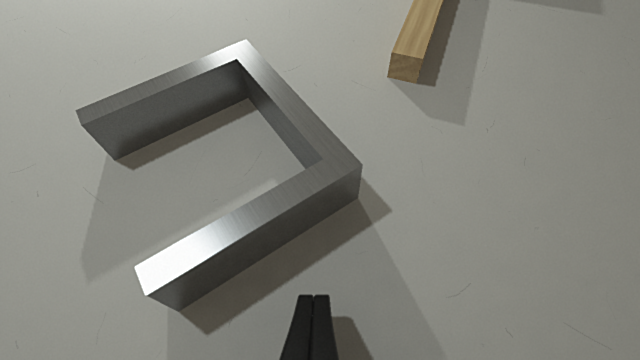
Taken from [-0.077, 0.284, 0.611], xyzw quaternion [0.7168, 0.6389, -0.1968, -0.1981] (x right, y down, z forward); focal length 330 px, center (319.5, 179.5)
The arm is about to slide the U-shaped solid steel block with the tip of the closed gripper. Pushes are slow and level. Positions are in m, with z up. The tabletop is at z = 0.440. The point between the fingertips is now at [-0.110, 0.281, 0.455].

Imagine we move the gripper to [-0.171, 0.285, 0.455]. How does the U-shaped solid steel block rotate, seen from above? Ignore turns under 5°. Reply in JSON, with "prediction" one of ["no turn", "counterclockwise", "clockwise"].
{"prediction": "counterclockwise"}

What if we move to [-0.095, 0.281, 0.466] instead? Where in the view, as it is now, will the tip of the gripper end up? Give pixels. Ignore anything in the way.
[316, 338]

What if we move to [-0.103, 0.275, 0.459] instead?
[301, 320]
